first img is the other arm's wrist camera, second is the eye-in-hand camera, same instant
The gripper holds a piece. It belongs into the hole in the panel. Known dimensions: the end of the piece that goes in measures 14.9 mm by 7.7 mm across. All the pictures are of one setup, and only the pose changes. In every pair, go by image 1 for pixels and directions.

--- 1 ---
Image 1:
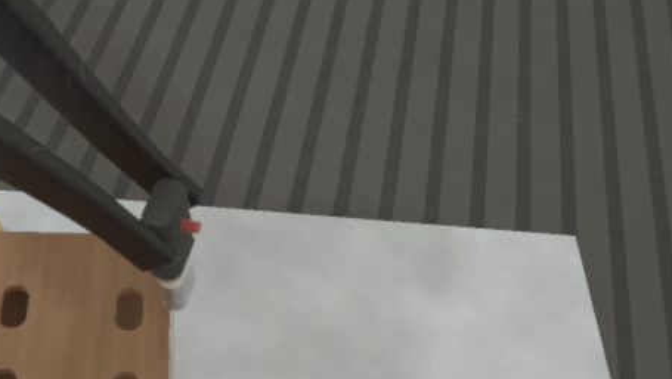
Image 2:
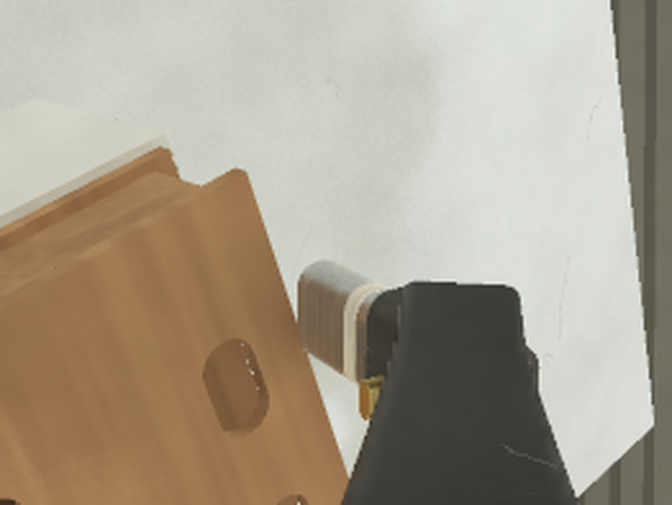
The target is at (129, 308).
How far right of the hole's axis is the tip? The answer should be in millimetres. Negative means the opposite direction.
15.7
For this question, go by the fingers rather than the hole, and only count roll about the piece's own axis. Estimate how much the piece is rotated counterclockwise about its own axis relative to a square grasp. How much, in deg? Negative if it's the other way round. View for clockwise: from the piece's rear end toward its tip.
0
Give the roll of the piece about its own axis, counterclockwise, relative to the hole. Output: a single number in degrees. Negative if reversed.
-18
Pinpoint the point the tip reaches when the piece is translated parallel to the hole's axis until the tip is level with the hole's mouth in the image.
(179, 295)
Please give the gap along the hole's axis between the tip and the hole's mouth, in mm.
2.2

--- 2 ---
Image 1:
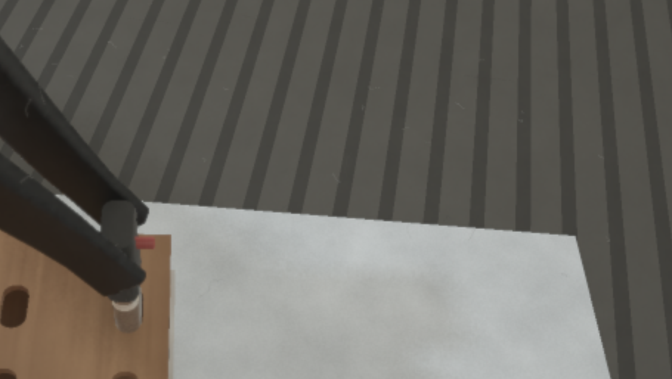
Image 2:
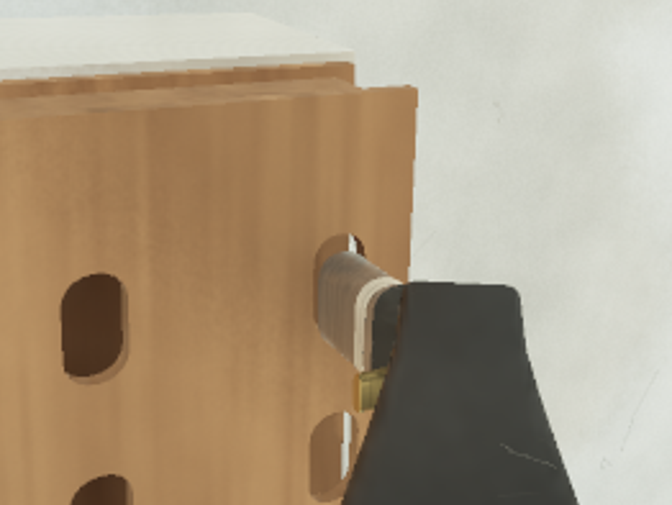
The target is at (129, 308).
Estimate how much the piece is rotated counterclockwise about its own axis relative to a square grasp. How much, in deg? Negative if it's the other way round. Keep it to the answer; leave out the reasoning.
0
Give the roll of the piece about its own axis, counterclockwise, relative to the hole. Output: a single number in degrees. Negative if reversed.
0
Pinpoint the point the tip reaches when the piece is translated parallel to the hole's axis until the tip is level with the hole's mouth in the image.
(129, 314)
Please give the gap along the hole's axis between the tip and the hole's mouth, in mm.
0.4

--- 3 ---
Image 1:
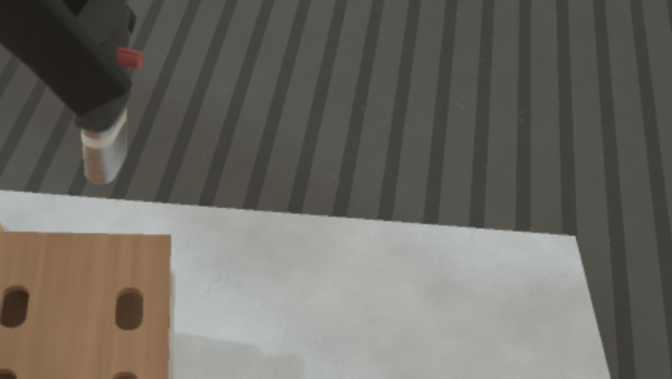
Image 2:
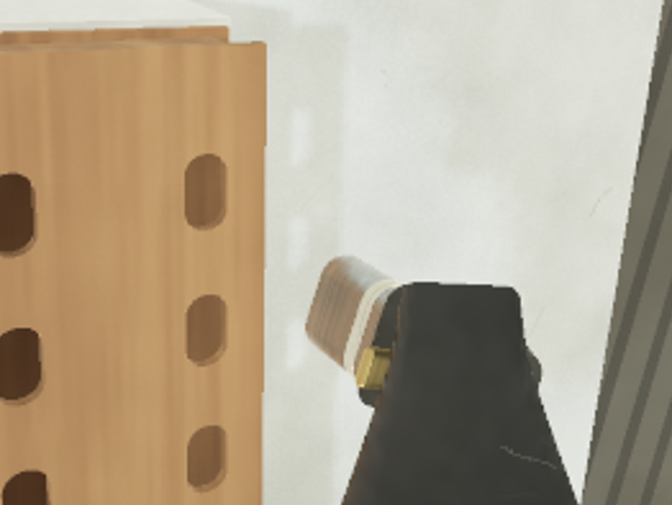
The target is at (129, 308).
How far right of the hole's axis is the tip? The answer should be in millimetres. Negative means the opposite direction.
-3.7
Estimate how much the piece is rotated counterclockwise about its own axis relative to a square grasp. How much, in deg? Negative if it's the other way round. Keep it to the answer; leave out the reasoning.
-19
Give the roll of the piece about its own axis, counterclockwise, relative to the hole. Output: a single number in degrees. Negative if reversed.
-18
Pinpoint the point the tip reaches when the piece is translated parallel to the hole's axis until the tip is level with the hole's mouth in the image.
(117, 302)
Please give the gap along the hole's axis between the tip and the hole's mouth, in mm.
63.7

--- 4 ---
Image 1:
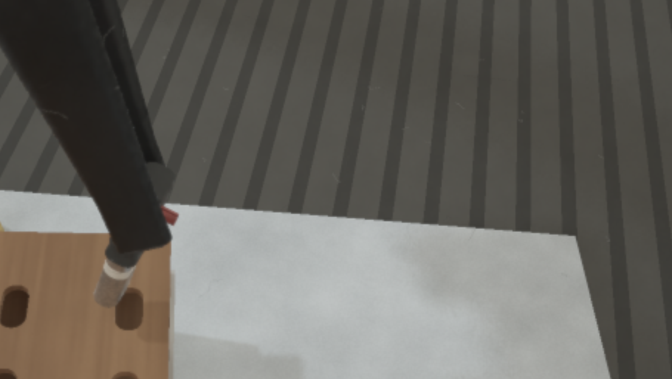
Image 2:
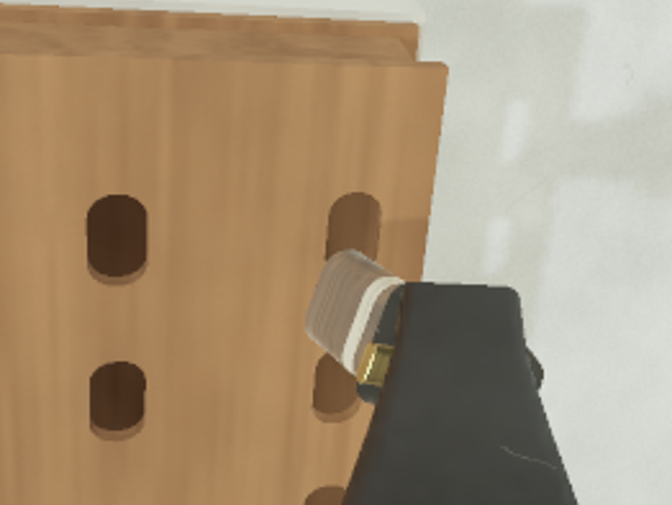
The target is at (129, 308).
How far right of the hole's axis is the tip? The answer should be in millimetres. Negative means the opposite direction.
-5.3
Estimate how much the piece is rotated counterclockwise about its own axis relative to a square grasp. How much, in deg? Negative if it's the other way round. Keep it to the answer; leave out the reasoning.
-21
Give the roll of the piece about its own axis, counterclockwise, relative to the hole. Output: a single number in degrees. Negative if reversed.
-21
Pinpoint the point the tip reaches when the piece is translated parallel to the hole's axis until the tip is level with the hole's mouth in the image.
(112, 315)
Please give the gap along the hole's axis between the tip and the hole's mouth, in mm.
13.5

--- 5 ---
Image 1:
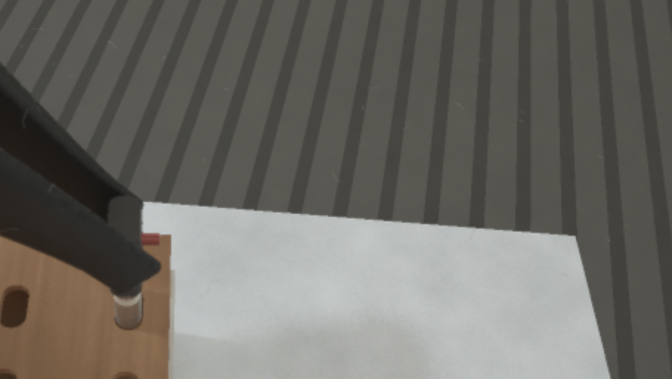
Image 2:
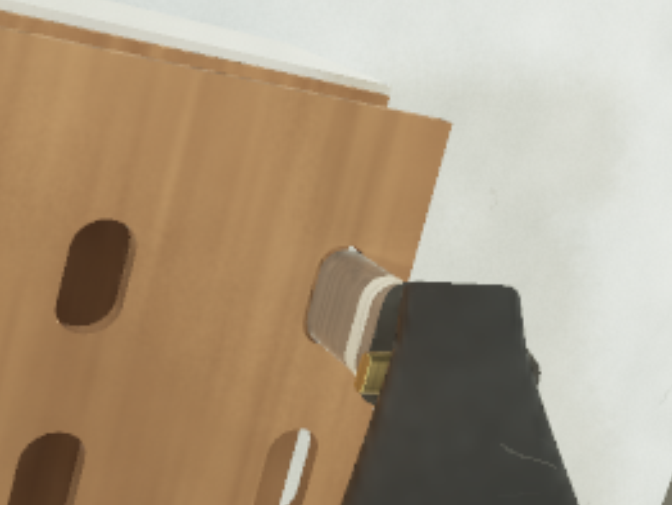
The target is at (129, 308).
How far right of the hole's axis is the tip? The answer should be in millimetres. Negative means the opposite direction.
-0.1
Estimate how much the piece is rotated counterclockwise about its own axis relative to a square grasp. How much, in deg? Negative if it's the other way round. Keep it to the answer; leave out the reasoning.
-15
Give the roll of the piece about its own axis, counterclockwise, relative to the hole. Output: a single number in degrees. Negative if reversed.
0
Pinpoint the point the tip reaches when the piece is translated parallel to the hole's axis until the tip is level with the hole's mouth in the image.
(128, 308)
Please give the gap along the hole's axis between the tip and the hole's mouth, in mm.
0.2
